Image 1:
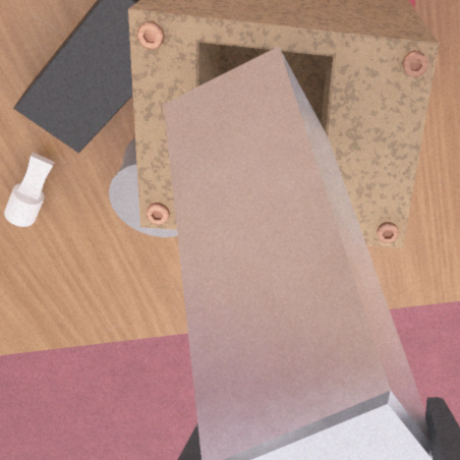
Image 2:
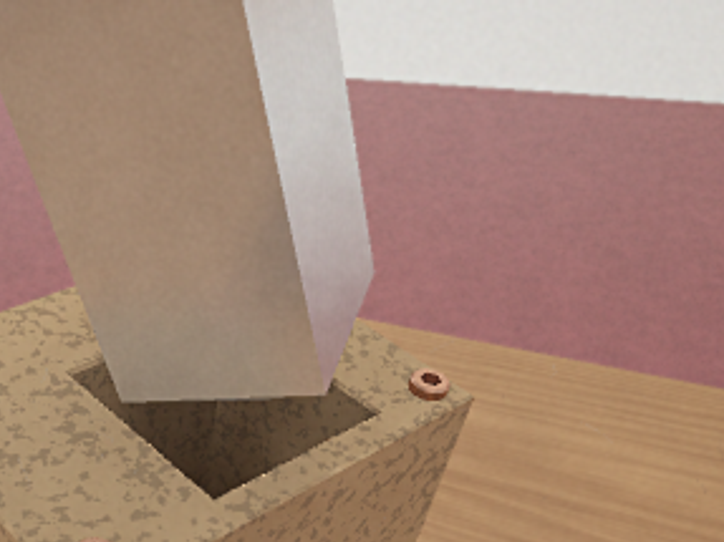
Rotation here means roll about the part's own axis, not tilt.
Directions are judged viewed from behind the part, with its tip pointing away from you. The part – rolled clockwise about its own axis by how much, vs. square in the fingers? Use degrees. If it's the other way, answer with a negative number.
-22.2

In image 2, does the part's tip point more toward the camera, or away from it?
Away

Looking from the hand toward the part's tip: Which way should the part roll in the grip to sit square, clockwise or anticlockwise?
Clockwise

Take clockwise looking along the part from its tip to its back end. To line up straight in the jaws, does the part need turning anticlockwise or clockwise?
Anticlockwise
